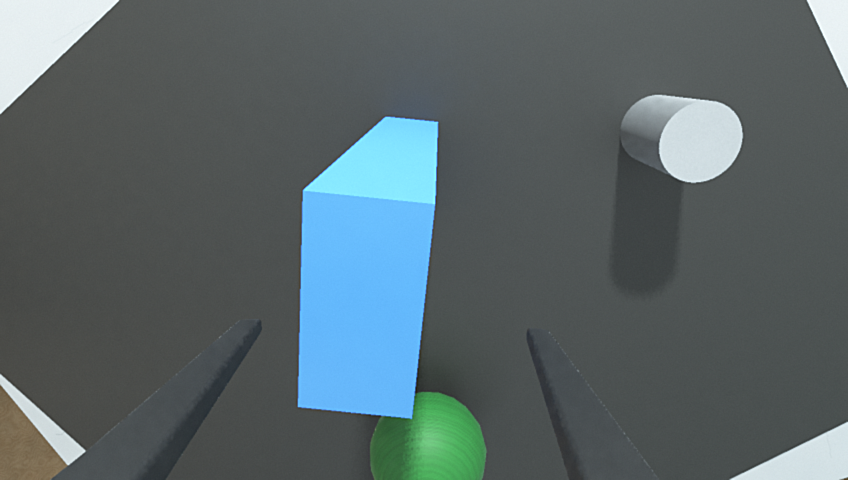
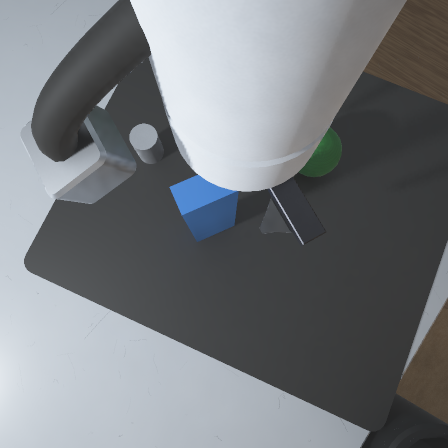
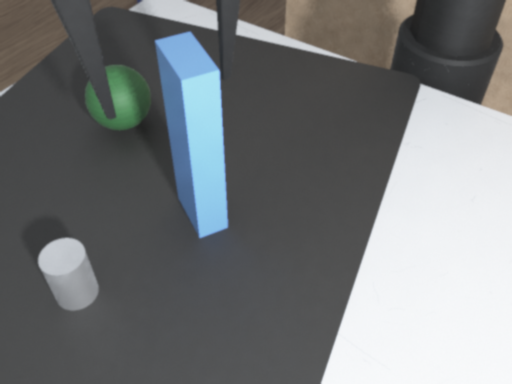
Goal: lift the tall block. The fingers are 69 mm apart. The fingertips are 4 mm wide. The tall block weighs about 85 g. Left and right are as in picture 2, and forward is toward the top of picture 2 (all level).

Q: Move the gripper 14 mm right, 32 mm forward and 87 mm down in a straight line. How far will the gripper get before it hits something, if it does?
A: About 69 mm
